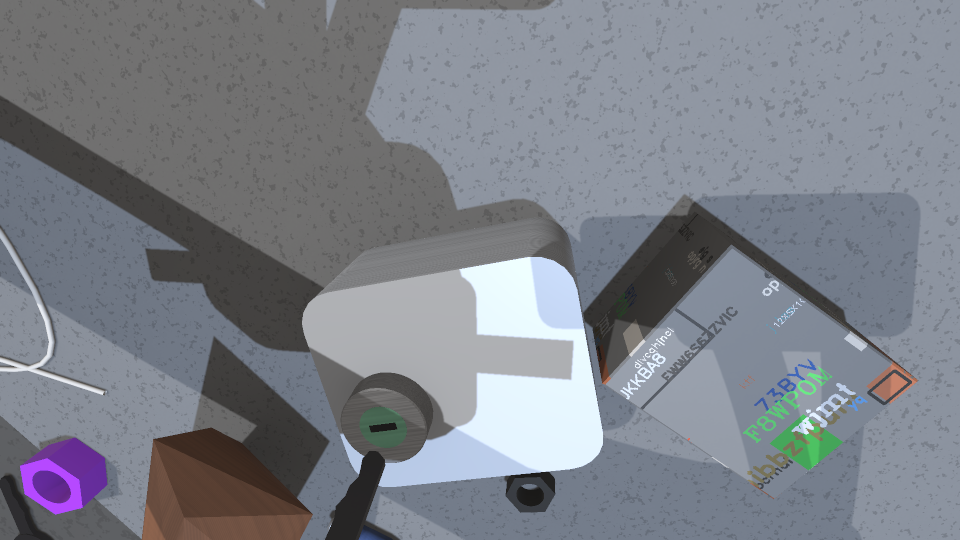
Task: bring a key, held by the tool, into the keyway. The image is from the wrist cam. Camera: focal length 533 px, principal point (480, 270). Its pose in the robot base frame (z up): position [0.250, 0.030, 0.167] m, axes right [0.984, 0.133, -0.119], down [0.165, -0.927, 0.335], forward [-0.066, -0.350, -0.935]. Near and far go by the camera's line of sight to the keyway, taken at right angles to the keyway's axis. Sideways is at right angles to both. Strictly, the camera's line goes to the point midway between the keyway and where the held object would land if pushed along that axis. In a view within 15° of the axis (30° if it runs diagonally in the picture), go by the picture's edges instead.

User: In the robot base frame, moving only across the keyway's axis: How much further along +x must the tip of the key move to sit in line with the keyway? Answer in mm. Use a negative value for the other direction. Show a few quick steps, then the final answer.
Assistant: Move right ≈ -0.8 mm, along [0.96, -0.29, 0.00]
Move farther from the camera ≈ 0.2 mm, along [-0.29, -0.96, 0.00]
x: -0.8 × 0.96 + 0.2 × -0.29 = -0.8 mm
Answer: -0.8
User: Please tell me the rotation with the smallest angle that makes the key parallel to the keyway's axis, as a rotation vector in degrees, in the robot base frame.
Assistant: [1, -2, 0]
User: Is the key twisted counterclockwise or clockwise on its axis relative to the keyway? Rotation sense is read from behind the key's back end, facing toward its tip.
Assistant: clockwise
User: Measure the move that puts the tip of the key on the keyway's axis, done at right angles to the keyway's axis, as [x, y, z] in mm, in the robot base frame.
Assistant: [-0.8, 0.0, 0.0]
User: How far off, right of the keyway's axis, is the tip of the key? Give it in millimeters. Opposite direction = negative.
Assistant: 0.8
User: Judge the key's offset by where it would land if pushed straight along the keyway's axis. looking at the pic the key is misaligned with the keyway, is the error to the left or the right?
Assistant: to the right
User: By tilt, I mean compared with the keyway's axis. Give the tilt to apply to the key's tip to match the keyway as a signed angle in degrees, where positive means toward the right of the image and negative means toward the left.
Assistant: +2°
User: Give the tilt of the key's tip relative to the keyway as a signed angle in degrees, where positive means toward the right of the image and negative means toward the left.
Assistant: -2°
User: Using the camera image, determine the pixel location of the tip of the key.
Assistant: (373, 454)
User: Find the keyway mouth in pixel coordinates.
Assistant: (383, 427)
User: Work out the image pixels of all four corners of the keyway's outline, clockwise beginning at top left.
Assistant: (368, 425), (395, 422), (397, 429), (371, 432)
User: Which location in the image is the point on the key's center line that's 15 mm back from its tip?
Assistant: (356, 497)
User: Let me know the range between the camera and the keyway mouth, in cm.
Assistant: 15.4 cm
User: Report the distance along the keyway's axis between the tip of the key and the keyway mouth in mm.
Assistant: 10.8 mm
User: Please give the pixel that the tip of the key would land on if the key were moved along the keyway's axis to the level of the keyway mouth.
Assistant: (385, 428)
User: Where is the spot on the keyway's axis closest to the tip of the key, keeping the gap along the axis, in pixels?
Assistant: (370, 453)
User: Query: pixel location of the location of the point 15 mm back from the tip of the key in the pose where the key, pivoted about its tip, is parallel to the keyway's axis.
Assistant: (353, 497)
